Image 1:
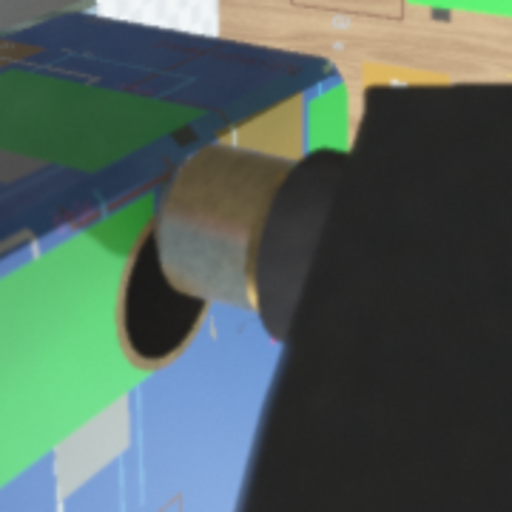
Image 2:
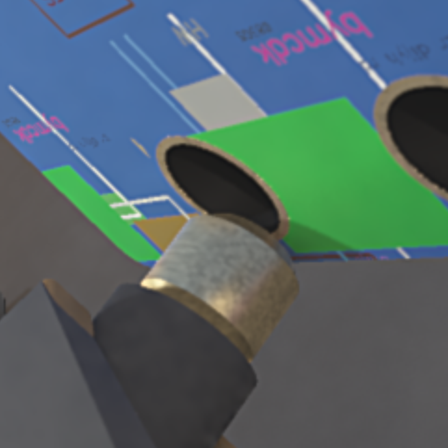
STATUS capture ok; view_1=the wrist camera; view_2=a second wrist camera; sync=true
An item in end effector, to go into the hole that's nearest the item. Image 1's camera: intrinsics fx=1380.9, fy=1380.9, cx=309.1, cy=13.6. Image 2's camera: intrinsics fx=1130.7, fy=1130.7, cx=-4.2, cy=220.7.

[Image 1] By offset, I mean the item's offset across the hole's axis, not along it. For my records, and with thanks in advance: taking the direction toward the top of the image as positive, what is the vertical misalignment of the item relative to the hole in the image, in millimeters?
+7.1 mm

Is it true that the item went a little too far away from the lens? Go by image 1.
No

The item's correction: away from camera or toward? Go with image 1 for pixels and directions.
Away from the camera.

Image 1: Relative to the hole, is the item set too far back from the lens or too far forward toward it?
Too far forward toward the lens, 2.9 mm.
